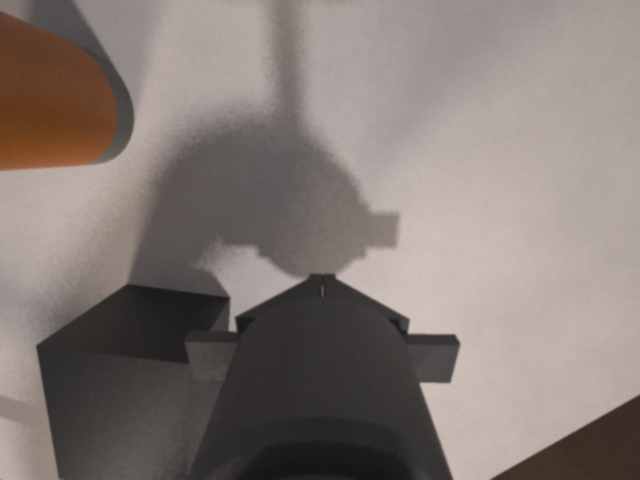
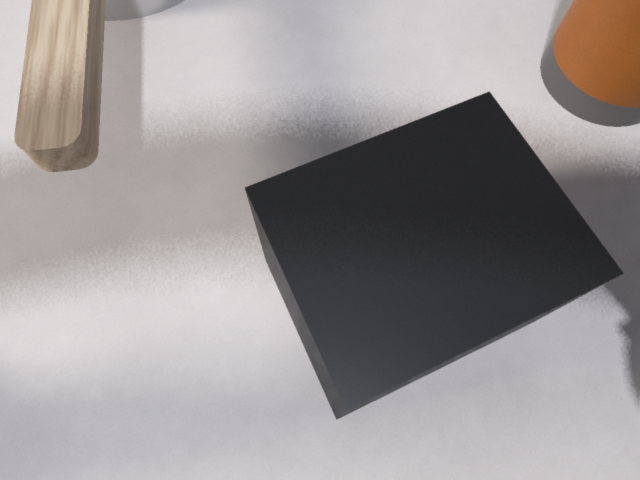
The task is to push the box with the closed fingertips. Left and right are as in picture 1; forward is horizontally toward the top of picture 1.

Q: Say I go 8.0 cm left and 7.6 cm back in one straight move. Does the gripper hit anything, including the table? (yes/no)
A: yes
